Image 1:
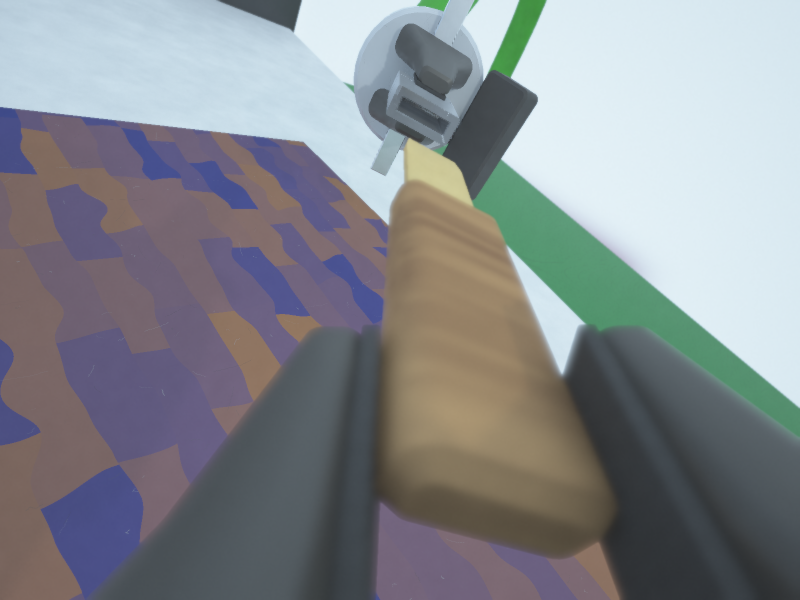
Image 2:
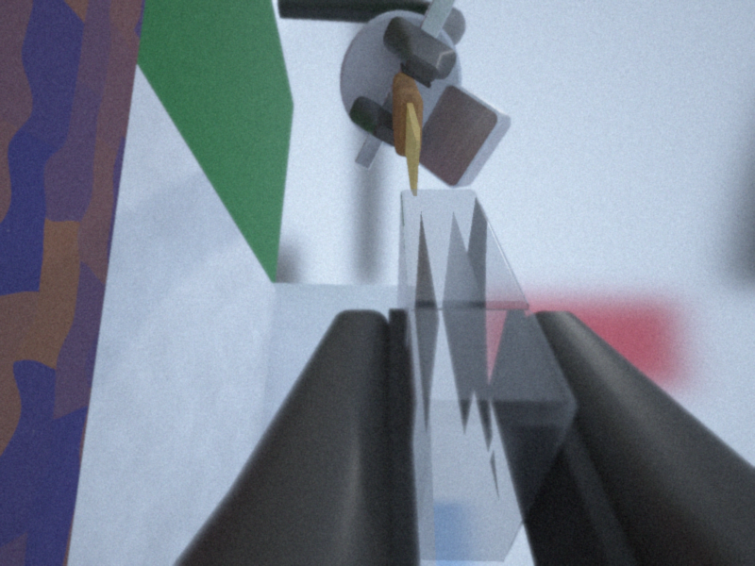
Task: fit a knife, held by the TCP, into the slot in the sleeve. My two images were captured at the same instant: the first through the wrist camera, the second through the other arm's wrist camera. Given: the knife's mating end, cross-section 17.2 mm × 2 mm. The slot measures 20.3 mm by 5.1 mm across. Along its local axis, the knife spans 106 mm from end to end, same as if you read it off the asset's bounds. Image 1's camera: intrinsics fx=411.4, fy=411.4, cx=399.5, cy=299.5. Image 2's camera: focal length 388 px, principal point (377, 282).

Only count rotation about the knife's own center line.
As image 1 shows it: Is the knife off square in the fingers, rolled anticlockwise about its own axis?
No

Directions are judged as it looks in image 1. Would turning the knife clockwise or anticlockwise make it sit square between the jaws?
Anticlockwise

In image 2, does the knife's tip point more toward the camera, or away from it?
Toward

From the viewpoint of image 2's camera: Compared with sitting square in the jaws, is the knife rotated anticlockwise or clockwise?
Anticlockwise
